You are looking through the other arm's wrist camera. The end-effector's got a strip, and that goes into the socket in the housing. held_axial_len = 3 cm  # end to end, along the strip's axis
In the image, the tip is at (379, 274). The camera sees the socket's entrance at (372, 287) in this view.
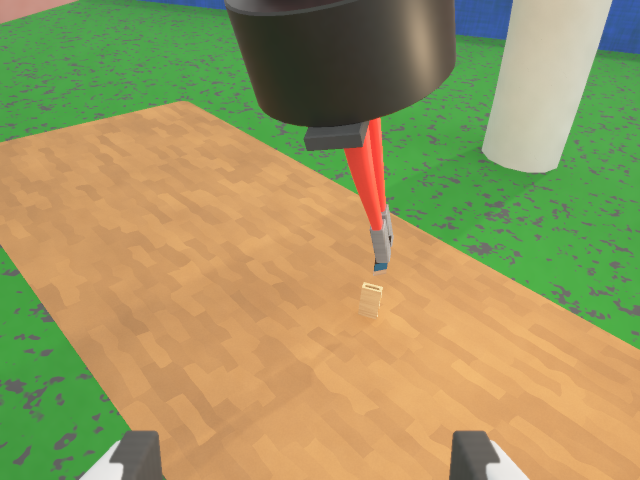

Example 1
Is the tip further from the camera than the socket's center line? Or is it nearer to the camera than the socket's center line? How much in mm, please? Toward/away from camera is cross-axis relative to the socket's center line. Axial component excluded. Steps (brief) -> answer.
Tip at (379, 274), socket at (372, 287)
Gap along the axis ≈ 10.6 mm
Pushed straight in, it lands at (377, 288)
Its miss has a component of 0.4 px nearer to the camera
Scale that way ≈ 1.11 px/mm
Offset = 0.4 / 1.11 = 0.4 mm
Answer: nearer, 0.4 mm
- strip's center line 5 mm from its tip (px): (380, 268)
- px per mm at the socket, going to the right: 1.7
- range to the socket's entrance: 29.1 cm
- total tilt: 11 deg
